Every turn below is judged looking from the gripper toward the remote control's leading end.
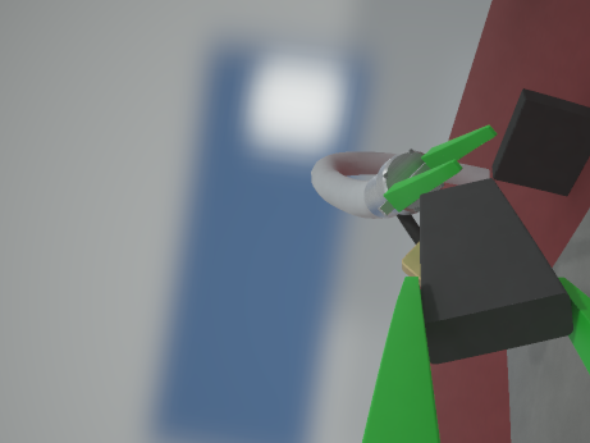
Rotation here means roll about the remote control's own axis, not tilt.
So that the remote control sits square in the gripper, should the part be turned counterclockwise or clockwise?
Clockwise
